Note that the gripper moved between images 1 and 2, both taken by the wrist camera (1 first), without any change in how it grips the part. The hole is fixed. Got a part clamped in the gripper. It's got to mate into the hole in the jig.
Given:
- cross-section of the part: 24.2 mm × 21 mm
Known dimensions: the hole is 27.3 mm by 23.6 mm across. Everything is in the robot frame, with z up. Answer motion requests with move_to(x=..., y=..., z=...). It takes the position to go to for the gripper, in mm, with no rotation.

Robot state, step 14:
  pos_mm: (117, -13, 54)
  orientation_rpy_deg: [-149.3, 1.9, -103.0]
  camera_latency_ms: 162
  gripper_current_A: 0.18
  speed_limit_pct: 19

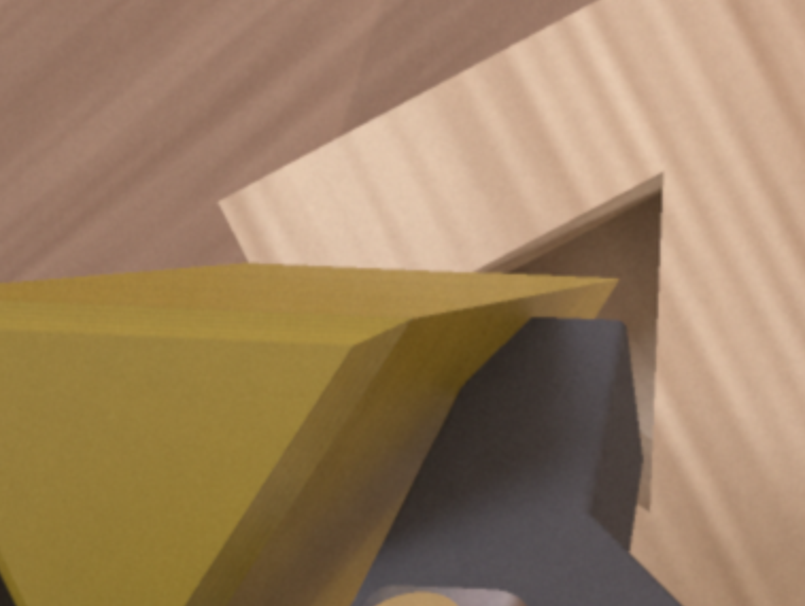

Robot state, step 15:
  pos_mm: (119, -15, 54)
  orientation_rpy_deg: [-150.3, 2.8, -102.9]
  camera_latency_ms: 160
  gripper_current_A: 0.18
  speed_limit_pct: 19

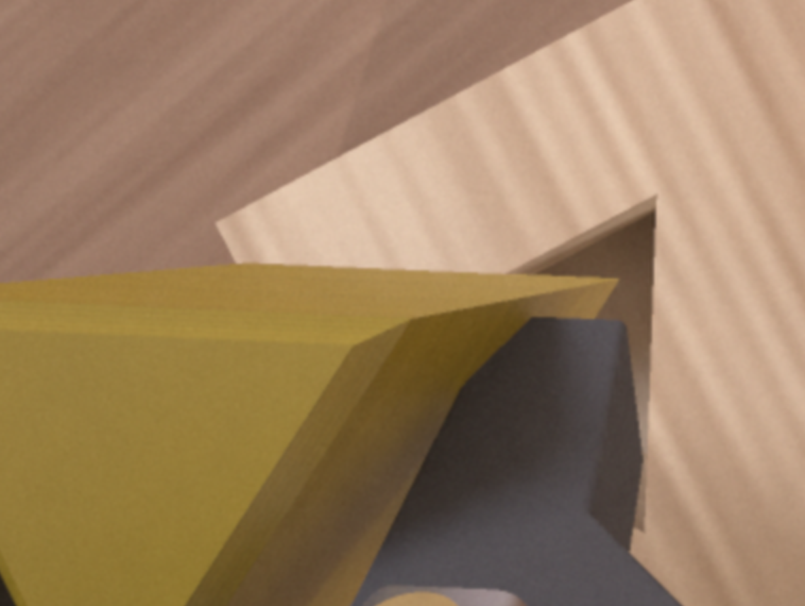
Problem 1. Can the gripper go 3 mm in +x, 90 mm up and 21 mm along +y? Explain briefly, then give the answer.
Now at (119, -15, 54)
Move by (3, 21, 90)
x: 119 + 3 = 122
y: -15 + 21 = 6
z: 54 + 90 = 144
=> move_to(x=122, y=6, z=144)
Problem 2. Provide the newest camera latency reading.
160 ms
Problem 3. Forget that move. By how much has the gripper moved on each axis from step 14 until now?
(2, -2, 0)
